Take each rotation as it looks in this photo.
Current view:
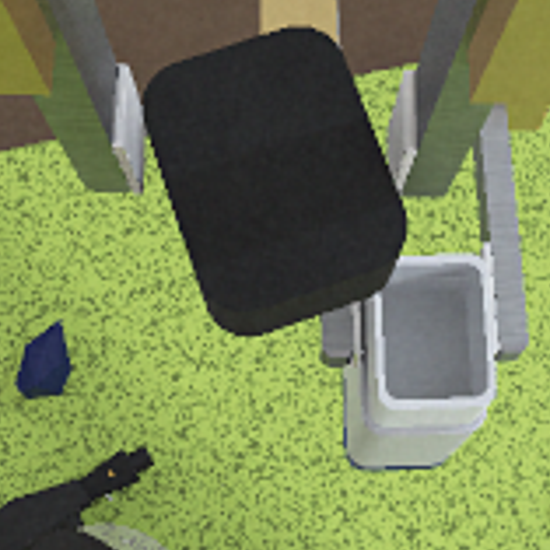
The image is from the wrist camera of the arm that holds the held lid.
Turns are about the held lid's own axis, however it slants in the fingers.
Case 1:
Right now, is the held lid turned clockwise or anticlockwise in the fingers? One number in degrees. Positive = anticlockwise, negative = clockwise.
21

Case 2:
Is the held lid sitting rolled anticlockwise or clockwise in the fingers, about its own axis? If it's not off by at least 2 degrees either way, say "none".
anticlockwise
